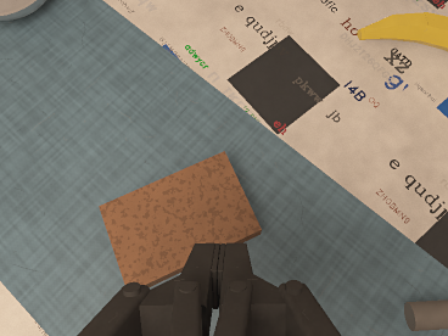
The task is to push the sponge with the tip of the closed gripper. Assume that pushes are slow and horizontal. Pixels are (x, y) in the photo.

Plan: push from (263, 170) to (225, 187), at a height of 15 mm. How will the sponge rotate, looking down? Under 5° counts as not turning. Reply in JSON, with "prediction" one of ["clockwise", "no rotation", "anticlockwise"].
{"prediction": "no rotation"}
